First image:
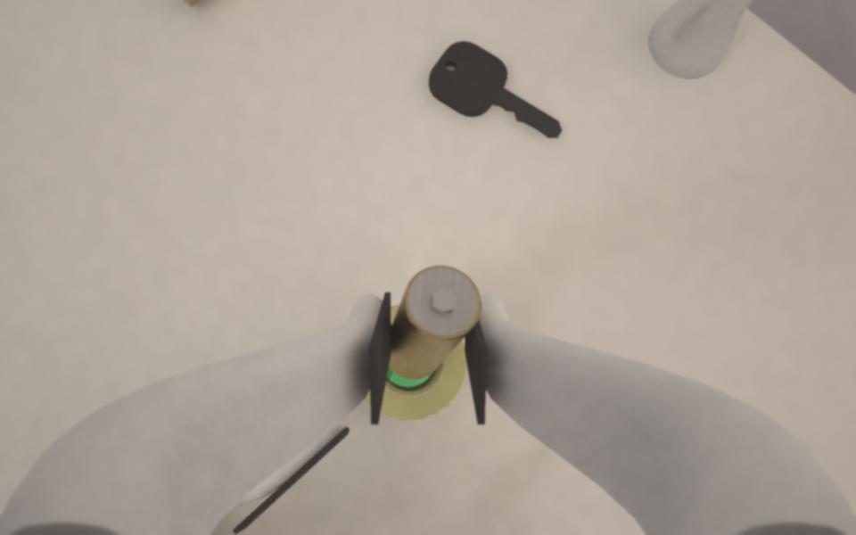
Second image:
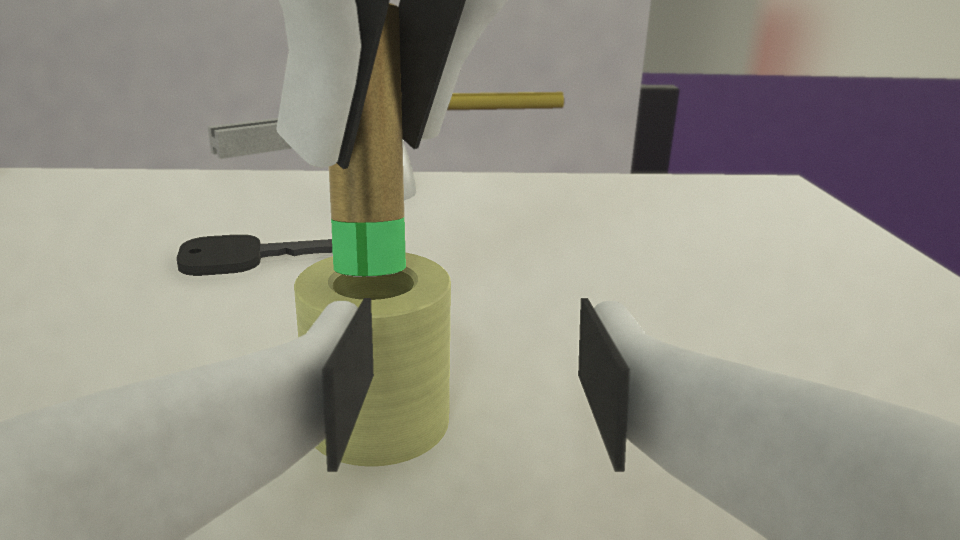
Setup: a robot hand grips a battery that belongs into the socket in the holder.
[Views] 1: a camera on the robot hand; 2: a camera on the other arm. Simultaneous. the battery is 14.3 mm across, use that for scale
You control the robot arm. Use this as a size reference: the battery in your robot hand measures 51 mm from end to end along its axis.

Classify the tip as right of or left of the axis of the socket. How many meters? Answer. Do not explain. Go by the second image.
0.0006 m left
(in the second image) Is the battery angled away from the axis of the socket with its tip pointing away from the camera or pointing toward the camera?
toward
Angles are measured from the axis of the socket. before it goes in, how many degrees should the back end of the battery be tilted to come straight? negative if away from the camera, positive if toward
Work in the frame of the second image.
+12°
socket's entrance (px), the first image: (409, 360)
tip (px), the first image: (407, 359)
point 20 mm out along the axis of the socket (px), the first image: (409, 356)
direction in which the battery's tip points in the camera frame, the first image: [-0.16, 0.37, 0.92]
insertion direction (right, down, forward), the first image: [-0.03, 0.21, 0.98]
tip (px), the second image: (370, 269)
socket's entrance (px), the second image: (373, 279)
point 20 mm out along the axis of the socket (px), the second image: (370, 184)
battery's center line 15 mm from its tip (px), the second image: (367, 194)
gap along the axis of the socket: 0.0024 m
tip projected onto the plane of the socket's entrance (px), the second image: (370, 280)
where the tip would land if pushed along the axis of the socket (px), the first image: (407, 360)
